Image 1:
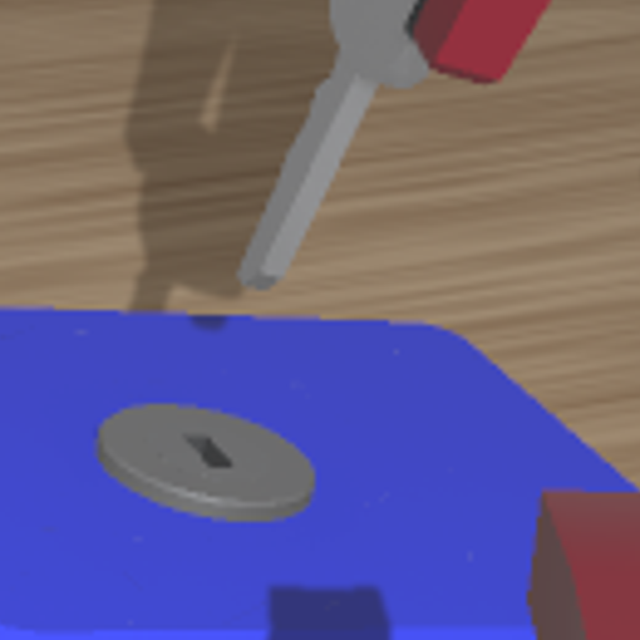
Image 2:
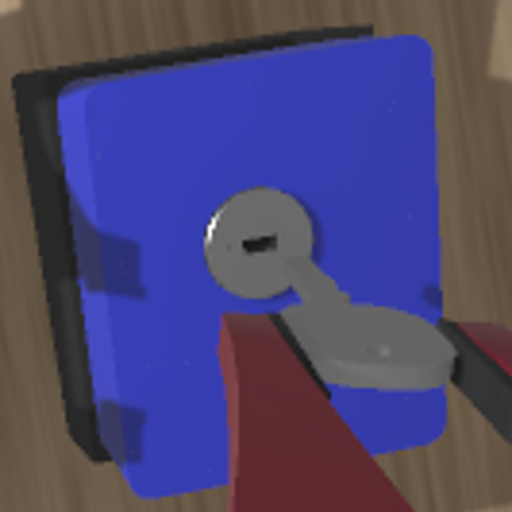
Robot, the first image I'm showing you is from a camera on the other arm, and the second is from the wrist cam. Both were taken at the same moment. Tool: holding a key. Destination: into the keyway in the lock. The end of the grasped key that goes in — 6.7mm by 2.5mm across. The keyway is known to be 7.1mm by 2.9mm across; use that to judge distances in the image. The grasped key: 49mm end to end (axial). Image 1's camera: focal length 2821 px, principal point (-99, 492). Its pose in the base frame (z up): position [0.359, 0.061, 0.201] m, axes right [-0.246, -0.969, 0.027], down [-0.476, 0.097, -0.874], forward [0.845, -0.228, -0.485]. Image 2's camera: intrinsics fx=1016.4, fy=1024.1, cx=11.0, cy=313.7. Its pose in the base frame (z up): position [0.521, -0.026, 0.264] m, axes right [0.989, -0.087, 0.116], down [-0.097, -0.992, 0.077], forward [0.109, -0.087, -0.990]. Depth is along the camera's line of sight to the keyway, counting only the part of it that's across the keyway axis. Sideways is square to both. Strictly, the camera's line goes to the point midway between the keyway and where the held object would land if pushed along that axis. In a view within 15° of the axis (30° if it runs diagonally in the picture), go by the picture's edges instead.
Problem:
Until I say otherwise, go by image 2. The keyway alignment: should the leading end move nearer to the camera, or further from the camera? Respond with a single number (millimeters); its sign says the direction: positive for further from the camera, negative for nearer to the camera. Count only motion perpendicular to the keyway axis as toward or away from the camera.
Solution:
0.1

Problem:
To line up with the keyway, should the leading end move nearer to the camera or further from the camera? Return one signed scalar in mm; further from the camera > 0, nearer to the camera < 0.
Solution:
0.1

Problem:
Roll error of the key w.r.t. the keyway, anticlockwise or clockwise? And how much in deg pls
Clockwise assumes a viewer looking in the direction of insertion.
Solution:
Can't tell exactly from this view: somewhere between 23° clockwise and 7° anticlockwise. I'd look again from closer, or from another side.

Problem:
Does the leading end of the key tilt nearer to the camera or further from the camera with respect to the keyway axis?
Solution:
further

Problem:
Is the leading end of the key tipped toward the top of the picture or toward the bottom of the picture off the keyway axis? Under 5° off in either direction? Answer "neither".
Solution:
up

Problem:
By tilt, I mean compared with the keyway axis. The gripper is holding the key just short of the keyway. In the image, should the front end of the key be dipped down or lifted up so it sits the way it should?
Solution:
down
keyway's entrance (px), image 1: (208, 451)
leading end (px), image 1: (251, 283)
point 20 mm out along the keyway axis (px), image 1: (254, 268)
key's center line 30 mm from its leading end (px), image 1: (381, 15)
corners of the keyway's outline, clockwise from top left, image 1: (180, 435), (206, 435), (235, 467), (209, 467)
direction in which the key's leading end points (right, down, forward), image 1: [-0.34, 0.79, 0.52]
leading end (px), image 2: (298, 261)
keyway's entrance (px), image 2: (260, 244)
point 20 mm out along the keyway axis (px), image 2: (302, 263)
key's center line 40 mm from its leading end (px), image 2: (368, 351)
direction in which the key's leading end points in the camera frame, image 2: [0.01, -0.37, 0.93]
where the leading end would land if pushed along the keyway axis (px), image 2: (260, 244)
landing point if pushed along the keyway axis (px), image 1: (208, 451)

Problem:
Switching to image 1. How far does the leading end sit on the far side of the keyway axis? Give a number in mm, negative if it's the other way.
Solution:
-0.1

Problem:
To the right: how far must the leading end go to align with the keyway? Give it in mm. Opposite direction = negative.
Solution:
0.0
